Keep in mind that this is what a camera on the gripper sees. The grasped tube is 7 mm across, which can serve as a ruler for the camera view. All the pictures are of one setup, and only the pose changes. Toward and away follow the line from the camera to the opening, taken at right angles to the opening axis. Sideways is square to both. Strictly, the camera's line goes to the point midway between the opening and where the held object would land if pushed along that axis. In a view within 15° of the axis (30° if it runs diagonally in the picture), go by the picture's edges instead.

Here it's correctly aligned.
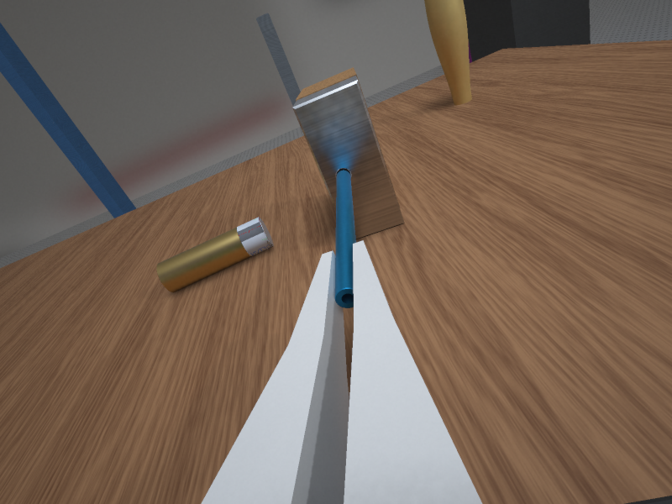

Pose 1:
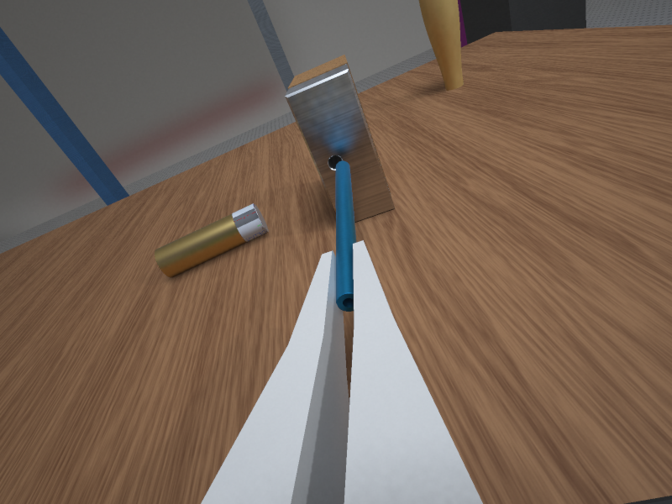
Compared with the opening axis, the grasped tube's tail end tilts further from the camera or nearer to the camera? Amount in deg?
1.3° further

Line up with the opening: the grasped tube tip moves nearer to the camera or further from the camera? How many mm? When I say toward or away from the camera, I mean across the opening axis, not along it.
1.2 mm further
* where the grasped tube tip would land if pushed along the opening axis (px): (342,160)

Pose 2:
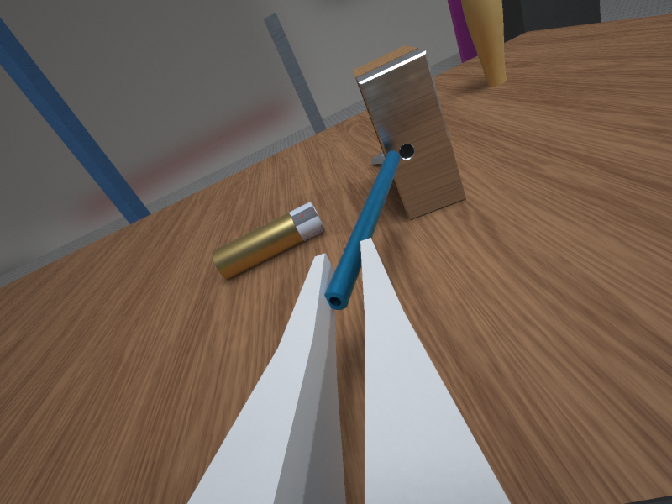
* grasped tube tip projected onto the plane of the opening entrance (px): (390,152)

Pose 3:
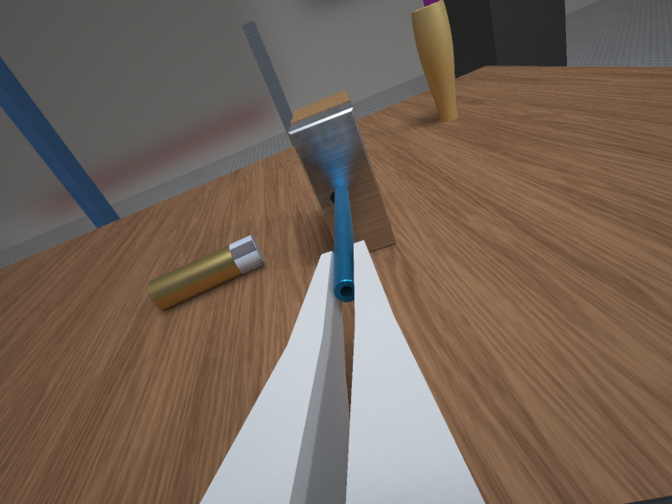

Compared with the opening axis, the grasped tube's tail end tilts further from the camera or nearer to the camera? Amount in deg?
5.4° nearer

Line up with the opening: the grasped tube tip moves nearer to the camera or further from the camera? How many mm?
2.9 mm further
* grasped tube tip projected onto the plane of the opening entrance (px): (341,192)

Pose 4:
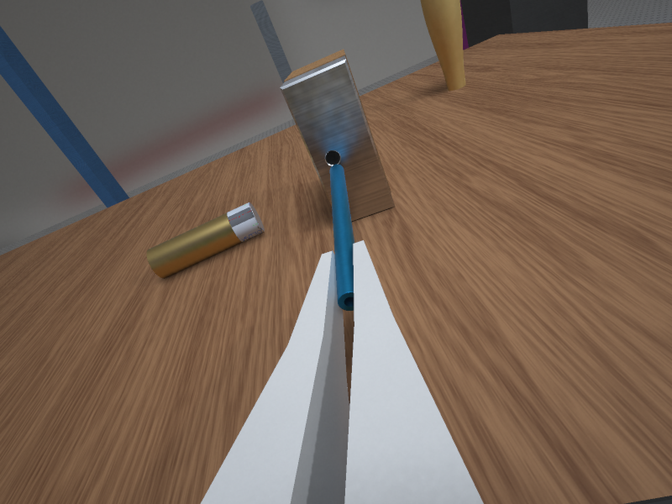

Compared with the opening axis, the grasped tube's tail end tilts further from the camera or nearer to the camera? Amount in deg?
1.3° further

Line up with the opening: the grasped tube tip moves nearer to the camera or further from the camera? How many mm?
4.7 mm nearer
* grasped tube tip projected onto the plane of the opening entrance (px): (336,167)

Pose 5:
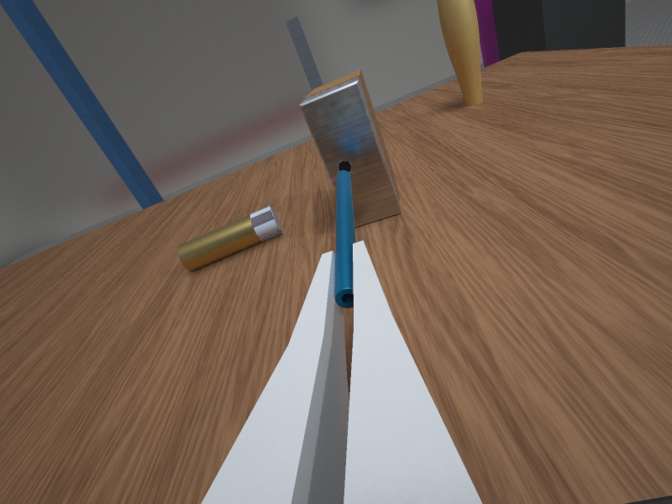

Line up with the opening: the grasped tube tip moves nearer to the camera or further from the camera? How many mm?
2.1 mm further
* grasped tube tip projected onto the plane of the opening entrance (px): (345,164)

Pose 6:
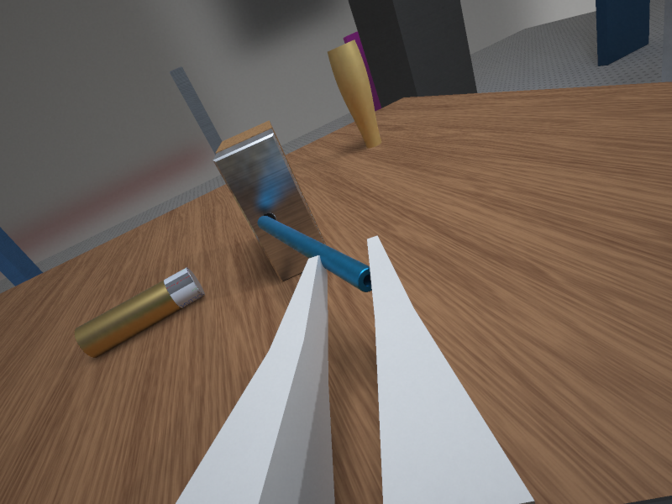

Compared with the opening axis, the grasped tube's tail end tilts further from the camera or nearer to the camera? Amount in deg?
8.8° nearer

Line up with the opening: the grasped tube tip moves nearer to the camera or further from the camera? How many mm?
2.3 mm further
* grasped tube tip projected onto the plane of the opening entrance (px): (264,216)

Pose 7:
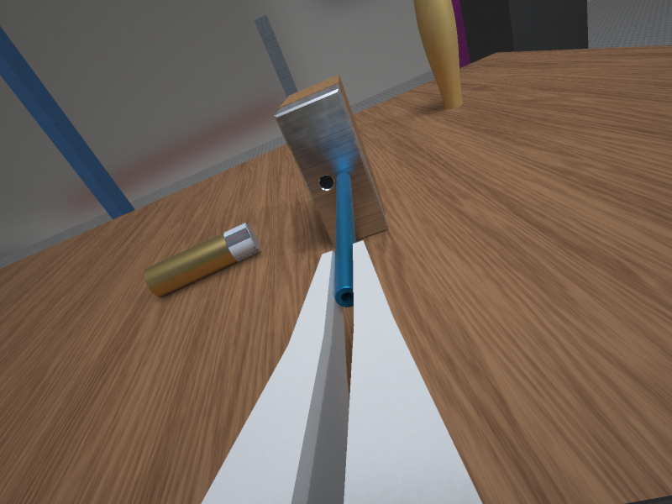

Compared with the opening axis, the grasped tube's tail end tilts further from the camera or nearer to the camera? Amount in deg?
0.8° nearer

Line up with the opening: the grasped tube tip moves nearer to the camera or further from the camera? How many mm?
2.5 mm further
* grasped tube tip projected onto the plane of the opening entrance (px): (343,178)
